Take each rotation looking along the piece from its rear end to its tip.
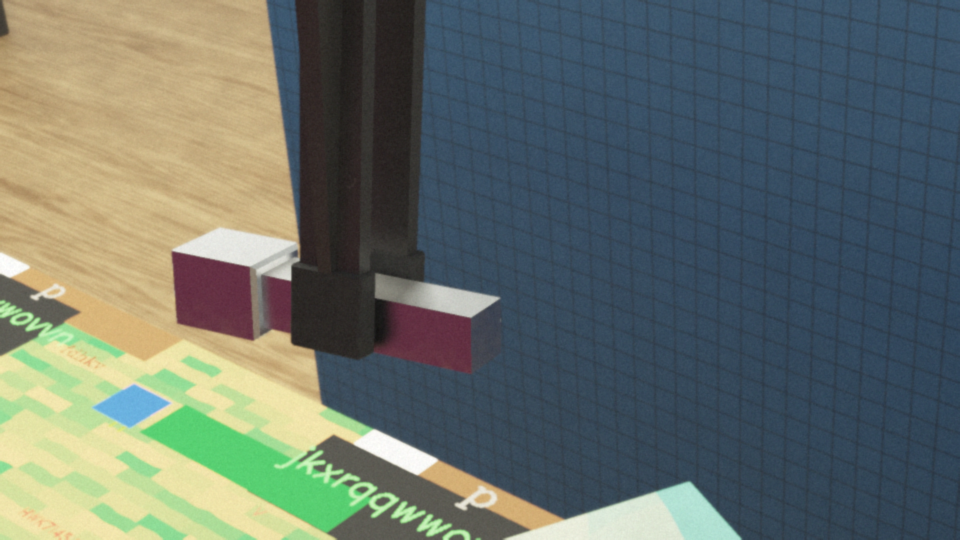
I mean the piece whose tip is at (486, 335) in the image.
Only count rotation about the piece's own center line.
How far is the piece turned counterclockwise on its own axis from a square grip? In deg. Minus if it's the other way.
-5

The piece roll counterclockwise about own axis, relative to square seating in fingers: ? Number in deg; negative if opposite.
-5
